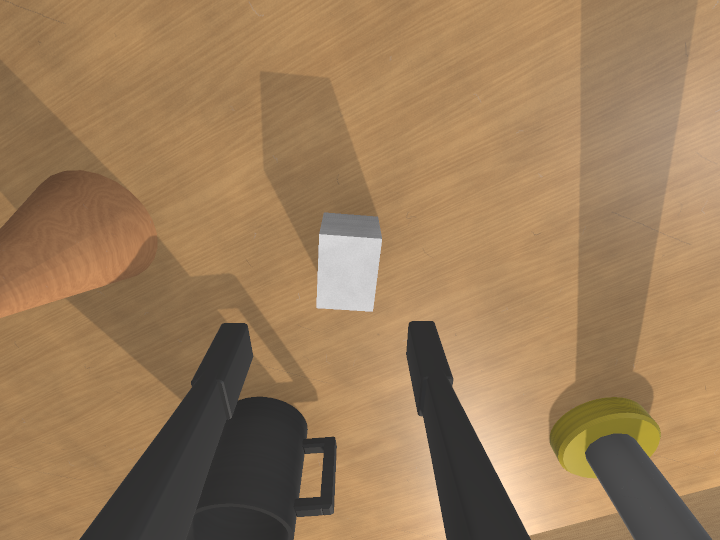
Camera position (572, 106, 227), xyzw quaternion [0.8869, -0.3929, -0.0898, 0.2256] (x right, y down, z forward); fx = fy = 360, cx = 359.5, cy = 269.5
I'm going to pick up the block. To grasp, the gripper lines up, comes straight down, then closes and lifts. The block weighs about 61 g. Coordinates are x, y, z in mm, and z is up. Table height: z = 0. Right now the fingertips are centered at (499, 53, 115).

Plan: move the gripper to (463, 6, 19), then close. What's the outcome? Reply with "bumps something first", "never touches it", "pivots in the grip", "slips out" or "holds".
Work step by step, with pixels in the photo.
Open fingertips: (311, 317) and (398, 317)
Their height above the table: 19 mm
Way in: clear.
Between the pads: nothing. They close 10 mm to the side of it.
Answer: never touches it

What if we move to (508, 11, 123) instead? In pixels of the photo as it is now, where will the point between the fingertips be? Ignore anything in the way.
(423, 393)

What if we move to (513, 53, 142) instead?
(354, 367)

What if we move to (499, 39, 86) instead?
(354, 315)

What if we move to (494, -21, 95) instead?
(434, 395)

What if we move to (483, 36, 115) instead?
(336, 382)

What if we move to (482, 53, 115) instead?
(302, 363)

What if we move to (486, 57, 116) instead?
(300, 352)
